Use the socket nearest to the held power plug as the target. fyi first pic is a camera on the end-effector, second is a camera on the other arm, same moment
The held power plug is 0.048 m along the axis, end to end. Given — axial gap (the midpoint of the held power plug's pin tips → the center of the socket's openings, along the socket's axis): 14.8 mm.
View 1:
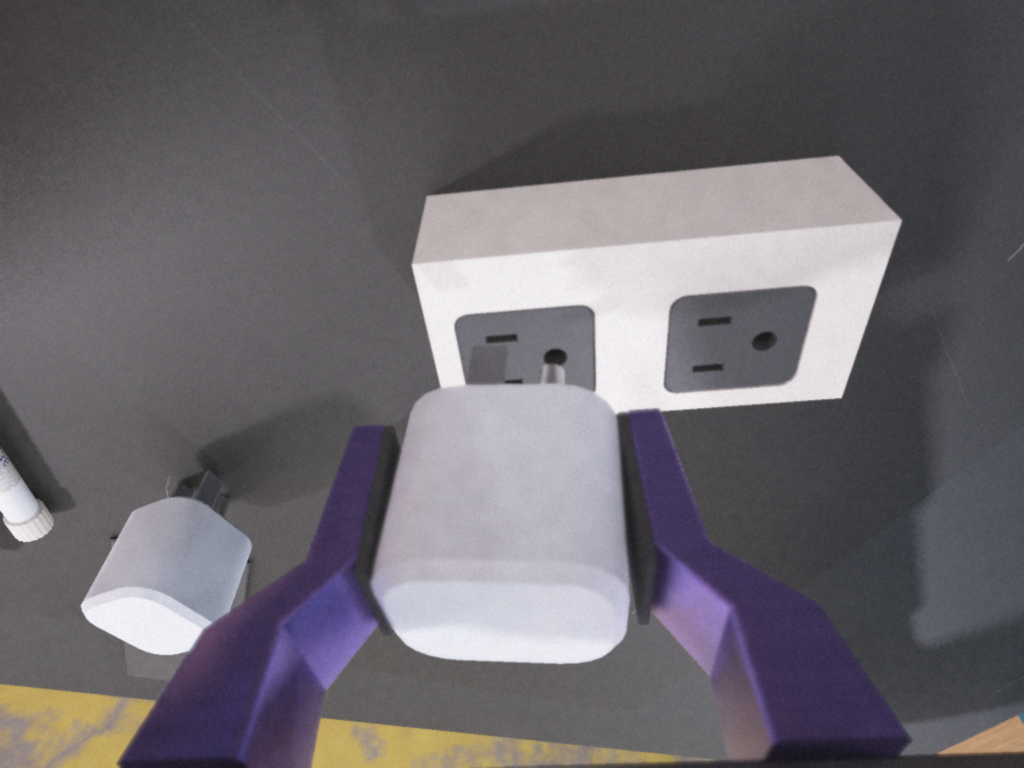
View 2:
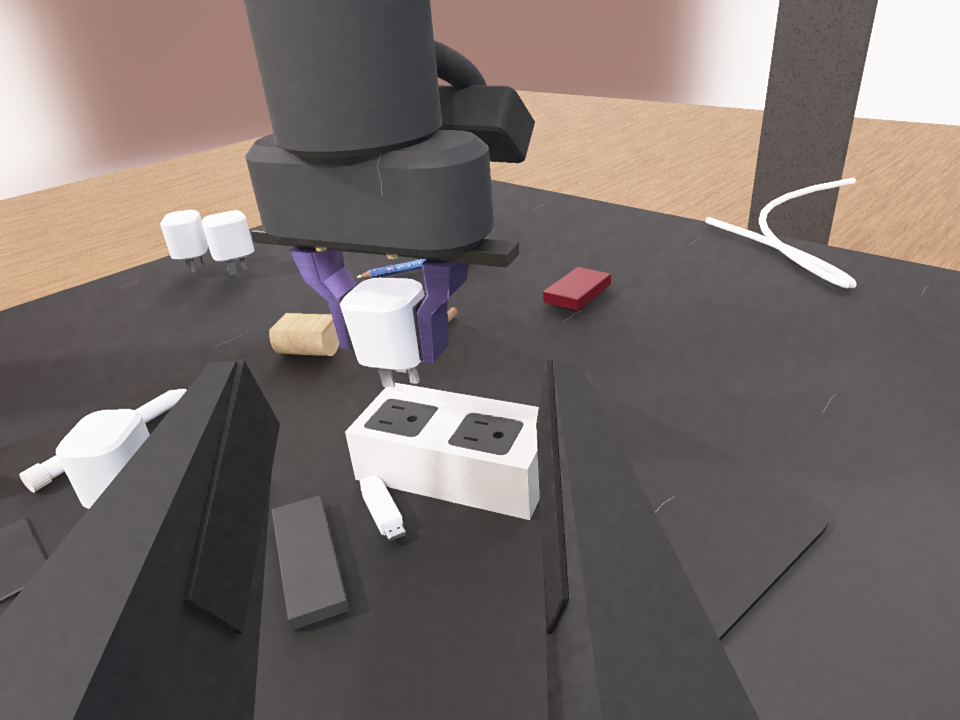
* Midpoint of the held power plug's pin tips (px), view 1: (520, 371)
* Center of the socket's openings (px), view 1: (528, 359)
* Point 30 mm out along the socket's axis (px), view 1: (532, 466)
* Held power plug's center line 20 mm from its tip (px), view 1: (514, 456)
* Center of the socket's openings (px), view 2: (401, 416)
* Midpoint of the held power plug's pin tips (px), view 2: (404, 380)
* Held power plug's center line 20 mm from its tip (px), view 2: (395, 345)
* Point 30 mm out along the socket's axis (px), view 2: (392, 363)
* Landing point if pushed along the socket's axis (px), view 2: (408, 405)
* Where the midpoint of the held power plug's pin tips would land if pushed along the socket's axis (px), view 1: (519, 324)

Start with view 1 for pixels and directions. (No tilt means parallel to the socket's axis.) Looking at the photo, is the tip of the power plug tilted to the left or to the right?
To the right.

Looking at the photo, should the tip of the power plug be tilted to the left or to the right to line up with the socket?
To the left.

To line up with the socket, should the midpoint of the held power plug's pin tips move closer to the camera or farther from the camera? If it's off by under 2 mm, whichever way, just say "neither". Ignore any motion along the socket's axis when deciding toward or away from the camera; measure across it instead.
Farther

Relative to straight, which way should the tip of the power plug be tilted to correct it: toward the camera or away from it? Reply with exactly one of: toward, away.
away

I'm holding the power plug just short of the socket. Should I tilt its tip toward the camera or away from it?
Away from the camera.

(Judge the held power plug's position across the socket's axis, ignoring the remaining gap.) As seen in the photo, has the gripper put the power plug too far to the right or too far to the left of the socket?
It has put it too far to the left.

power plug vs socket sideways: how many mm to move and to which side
1.6 mm, right

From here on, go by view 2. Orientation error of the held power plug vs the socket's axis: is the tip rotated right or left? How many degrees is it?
6° right

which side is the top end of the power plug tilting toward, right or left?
left

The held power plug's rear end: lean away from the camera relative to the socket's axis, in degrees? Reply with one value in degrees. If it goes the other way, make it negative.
-1
